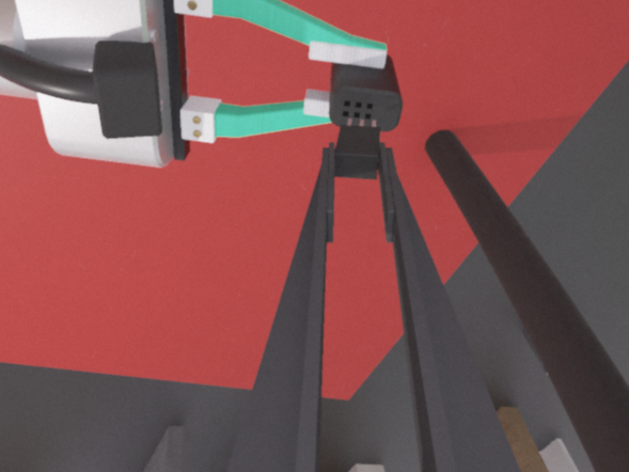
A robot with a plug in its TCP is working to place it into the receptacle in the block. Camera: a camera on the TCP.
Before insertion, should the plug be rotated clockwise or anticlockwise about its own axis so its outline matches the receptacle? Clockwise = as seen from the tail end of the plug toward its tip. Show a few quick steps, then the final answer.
Across its tip, its midline runs from (348, 125) to (375, 126)
Matched to the receptacle, that would run from (348, 123) to (375, 128)
So it's rolled about 7° anticlockwise
Answer: clockwise
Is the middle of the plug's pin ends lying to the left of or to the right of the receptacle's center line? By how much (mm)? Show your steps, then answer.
Tip at (362, 126), receptacle at (358, 110)
Gap along the axis ≈ 12.8 mm
Pushed straight in, it lands at (361, 112)
Its miss has a component of 2.9 px to the right
Scale that way ≈ 2.24 px/mm
Offset = 2.9 / 2.24 = 1.3 mm
Answer: 1.3 mm right
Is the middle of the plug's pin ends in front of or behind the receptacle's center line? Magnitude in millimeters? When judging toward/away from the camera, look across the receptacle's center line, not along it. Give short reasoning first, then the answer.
Tip at (362, 126), receptacle at (358, 110)
Gap along the axis ≈ 12.8 mm
Pushed straight in, it lands at (361, 112)
Its miss has a component of 2.3 px away from the viewer
Scale that way ≈ 2.02 px/mm
Offset = 2.3 / 2.02 = 1.1 mm
Answer: 1.1 mm behind
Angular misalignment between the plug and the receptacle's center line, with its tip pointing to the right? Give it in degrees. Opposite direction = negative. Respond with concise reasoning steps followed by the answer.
Tip at (362, 126)
30 mm back along its center line: (355, 166)
If it were straight, that would be at (365, 164)
The difference has a component of 9.4 px to the left
At about 2.67 px/mm, that's 9.4 / 2.67 = 3.5 mm
Its tail end leans asin(3.5 / 30) = 7° that way, so its tip points to the right
Answer: 7
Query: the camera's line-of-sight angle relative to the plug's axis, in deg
30
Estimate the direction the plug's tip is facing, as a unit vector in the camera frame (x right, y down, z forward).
[0.11, -0.58, 0.81]
